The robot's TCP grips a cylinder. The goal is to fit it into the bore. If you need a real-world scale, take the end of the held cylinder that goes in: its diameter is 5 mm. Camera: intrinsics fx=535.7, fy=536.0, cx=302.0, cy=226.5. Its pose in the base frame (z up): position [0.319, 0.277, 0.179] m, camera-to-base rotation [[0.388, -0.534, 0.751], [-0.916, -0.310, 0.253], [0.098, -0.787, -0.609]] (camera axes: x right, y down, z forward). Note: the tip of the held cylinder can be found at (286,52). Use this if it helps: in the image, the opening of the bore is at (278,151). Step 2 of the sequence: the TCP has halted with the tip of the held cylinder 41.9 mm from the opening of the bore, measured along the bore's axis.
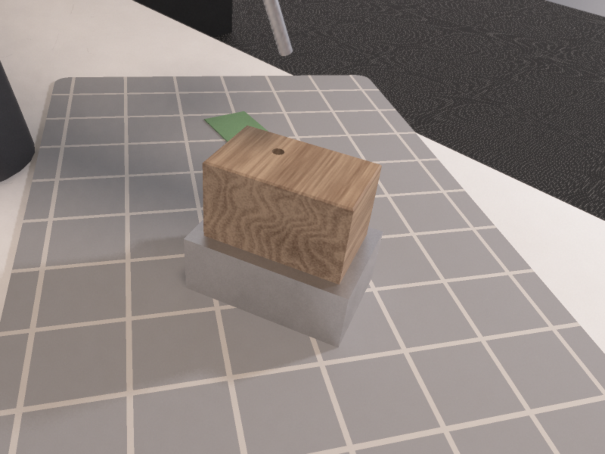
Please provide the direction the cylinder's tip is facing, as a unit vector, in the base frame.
[0.27, -0.26, -0.93]

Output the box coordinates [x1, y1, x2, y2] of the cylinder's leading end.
[279, 48, 292, 56]

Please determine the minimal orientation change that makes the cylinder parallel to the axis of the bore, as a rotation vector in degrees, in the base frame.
[15, 16, 0]

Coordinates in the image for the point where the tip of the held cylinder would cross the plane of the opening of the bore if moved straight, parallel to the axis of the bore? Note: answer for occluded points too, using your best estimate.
(278,151)

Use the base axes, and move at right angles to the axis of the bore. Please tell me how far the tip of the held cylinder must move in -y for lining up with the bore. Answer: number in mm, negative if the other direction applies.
0

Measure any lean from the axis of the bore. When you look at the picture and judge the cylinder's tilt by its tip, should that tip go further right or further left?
The tip should go further left.

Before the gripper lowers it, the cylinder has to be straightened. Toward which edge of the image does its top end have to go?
Right

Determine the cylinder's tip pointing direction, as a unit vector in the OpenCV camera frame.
[0.25, 0.67, 0.70]

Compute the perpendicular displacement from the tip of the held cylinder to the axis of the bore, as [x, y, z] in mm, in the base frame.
[0.1, 0.0, 0.0]

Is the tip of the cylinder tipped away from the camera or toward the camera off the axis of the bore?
away

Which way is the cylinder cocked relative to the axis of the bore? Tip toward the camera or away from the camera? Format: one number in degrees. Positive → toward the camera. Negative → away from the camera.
-9

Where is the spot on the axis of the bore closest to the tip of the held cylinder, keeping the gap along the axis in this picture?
(286,52)

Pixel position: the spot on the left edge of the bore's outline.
(271,151)

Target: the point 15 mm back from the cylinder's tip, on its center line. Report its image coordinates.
(274,13)
